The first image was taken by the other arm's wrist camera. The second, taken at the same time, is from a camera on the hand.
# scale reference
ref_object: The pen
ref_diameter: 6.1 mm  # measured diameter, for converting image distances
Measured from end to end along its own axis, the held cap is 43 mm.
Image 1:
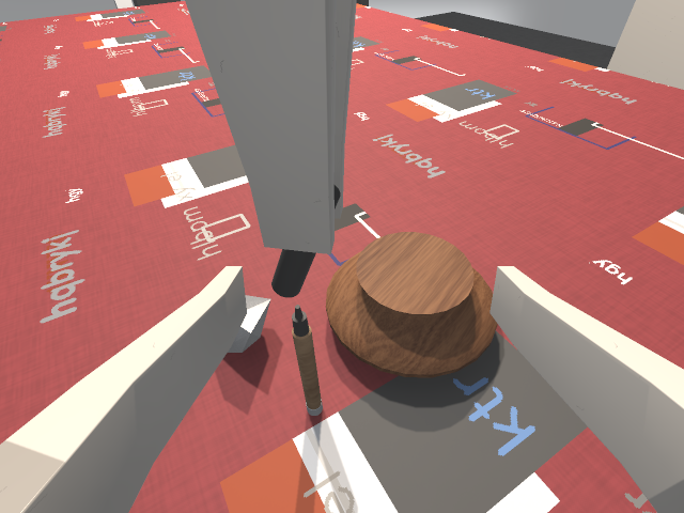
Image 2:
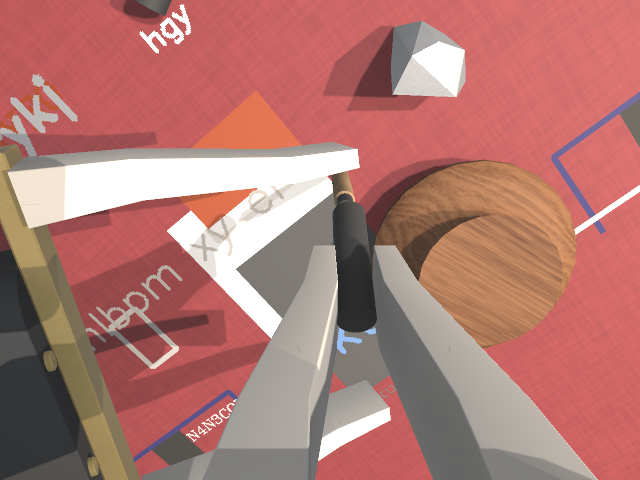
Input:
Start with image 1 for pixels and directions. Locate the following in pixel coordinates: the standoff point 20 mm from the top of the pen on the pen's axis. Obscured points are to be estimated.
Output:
(290, 267)

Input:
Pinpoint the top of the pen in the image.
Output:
(297, 306)

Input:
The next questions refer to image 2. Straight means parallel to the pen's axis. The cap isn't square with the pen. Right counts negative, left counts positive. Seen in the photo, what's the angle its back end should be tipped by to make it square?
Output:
-4°

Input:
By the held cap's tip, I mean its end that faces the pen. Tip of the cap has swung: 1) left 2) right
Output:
2

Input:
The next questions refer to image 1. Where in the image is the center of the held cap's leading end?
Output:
(286, 286)

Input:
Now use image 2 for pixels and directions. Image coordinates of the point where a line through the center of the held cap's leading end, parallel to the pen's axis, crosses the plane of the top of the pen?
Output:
(346, 204)

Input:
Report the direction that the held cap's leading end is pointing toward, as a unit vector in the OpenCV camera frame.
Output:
[0.01, -0.64, 0.77]

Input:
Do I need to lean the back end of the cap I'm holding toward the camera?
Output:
Yes.

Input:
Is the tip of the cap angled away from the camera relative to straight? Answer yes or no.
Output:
no

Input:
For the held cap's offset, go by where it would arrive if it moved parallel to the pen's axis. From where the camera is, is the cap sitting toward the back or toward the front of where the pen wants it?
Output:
front

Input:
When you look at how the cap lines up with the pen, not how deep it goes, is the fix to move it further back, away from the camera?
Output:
Yes

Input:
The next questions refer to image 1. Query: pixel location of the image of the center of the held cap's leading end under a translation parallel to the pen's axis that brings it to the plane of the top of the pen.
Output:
(290, 306)

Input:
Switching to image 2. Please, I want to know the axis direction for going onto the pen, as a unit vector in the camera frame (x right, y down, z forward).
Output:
[0.00, -0.33, 0.95]

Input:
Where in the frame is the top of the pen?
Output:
(346, 212)

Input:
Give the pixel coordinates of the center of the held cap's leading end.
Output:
(348, 213)

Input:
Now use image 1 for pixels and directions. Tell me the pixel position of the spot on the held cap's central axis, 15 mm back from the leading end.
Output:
(296, 257)

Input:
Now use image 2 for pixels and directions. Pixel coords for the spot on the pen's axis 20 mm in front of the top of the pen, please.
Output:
(350, 231)

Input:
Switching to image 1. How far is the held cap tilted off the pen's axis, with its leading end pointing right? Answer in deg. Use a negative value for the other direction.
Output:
-19
